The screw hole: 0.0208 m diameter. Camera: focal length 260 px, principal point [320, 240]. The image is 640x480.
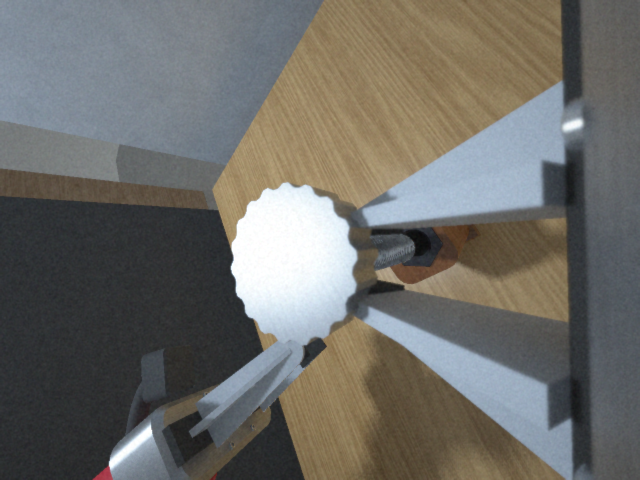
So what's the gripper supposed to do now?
Swing the held screw's tail end 15° toward the bottom of the picture, pivoting on its tip. Move the held screw 2.6 mm to the right and 4.2 mm toward the bottom of the picture. Then guide it straight in.
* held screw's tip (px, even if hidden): [401, 248]
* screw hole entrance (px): [414, 244]
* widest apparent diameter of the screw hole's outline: 28 px
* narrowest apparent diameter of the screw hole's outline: 25 px
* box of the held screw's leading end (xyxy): [388, 235, 414, 261]
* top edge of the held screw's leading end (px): [403, 235]
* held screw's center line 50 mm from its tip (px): [374, 251]
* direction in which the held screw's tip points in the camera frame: [0.54, -0.01, 0.84]
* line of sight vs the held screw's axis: 16°
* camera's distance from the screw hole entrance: 21.6 cm
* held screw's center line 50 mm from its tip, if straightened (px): [373, 274]
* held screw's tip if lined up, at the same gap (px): [404, 254]
